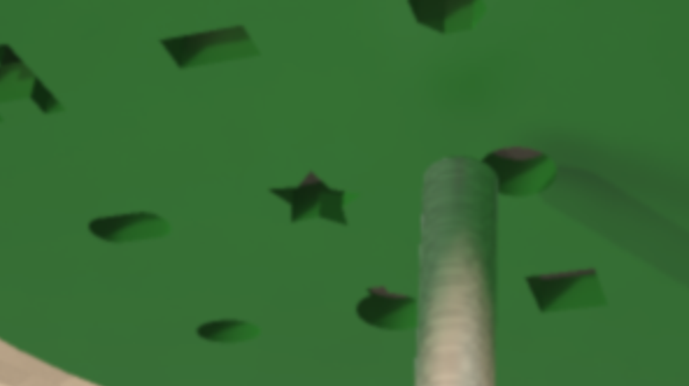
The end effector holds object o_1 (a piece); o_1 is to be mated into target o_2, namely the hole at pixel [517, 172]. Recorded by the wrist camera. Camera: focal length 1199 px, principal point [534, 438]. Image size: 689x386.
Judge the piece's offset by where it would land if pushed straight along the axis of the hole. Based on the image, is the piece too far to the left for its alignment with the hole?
Yes
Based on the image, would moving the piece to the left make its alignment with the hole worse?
Yes
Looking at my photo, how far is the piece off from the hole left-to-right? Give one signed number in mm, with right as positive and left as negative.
-7.1 mm
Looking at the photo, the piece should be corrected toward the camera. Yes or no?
No
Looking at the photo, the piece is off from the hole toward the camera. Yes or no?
Yes
